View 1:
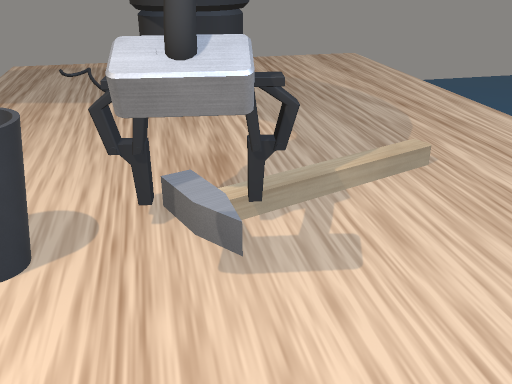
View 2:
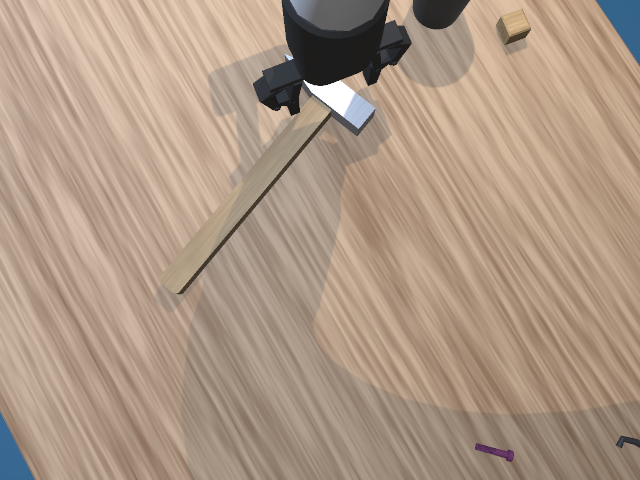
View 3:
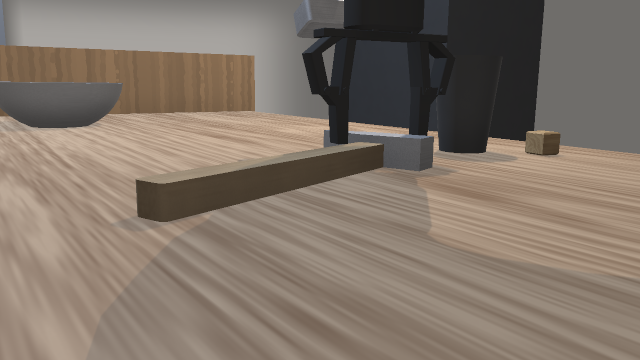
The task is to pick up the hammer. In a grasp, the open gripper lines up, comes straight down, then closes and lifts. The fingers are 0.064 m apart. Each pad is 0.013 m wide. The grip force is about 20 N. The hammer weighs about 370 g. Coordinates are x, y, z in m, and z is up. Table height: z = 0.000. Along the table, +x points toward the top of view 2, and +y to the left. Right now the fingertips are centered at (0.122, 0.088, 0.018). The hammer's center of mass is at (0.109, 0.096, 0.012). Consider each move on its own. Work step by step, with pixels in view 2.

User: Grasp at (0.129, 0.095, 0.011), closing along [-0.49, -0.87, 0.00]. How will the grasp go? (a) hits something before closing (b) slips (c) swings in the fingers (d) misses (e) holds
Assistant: Open fingertips: (292, 70) and (355, 104)
Their height above the table: 0.011 m
Way in: a finger hits the hammer at (295, 59).
Answer: a

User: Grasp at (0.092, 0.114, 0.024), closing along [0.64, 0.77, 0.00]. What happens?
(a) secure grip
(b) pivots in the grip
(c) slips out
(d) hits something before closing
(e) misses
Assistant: Open fingertips: (273, 100) and (330, 146)
Their height above the table: 0.024 m
Way in: clear.
Between the pads: nothing. They close 0.006 m short of it.
Answer: e
